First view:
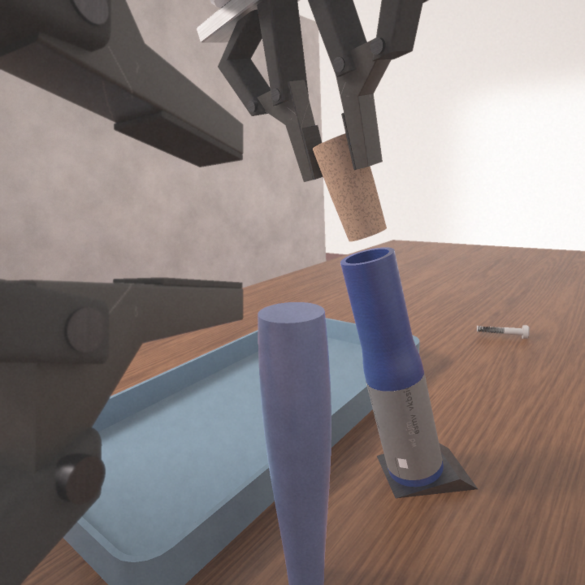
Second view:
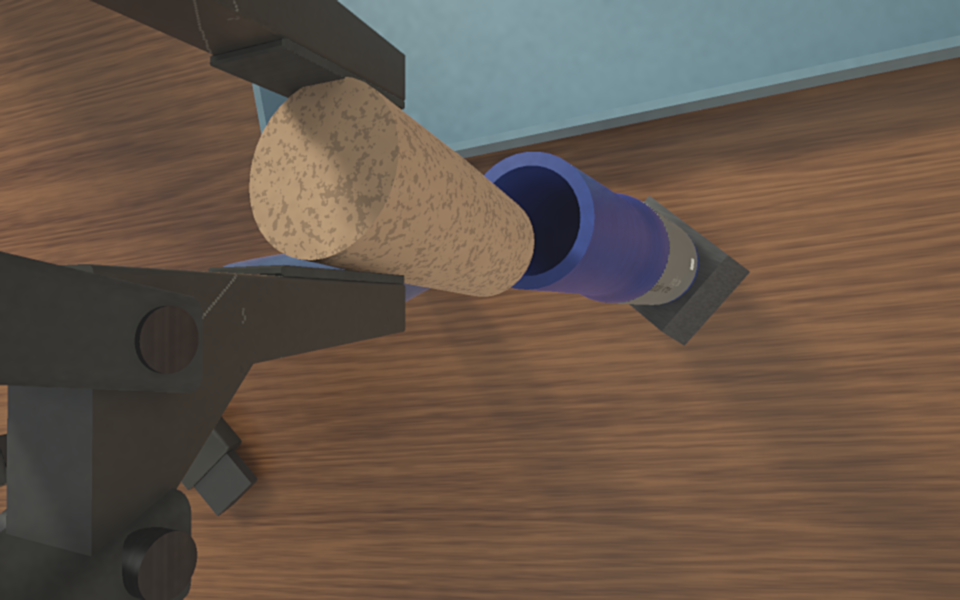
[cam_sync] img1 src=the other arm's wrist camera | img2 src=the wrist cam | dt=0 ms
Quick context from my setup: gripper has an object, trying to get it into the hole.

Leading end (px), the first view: (367, 234)
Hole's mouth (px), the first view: (367, 256)
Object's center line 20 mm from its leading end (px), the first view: (351, 186)
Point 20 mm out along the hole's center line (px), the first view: (356, 209)
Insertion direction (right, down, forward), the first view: [0.27, 0.92, 0.28]
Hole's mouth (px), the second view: (527, 220)
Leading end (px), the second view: (486, 245)
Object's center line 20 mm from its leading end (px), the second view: (417, 213)
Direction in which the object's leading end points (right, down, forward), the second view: [0.44, 0.13, 0.89]
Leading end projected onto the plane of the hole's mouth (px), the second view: (511, 251)
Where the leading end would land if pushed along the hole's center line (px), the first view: (372, 257)
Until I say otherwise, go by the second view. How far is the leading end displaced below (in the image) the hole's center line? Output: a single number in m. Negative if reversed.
0.006
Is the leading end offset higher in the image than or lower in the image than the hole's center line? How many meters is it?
0.006 m lower
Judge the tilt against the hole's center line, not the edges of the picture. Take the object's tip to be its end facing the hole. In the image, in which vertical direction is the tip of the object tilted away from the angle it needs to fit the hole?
Down
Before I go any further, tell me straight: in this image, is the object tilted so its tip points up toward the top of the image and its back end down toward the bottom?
No
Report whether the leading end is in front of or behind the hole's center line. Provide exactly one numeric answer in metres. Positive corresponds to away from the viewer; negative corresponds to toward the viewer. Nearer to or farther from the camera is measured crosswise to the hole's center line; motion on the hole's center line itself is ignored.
0.001
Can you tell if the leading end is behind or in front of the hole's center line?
Behind
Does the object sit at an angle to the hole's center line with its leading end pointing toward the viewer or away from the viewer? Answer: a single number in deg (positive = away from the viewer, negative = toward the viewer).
-2
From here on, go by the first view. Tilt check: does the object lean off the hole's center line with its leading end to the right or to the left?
Right
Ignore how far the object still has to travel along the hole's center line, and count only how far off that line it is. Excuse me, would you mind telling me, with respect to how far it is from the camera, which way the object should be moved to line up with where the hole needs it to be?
Farther from the camera
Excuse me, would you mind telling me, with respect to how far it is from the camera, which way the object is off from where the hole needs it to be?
Too near the camera
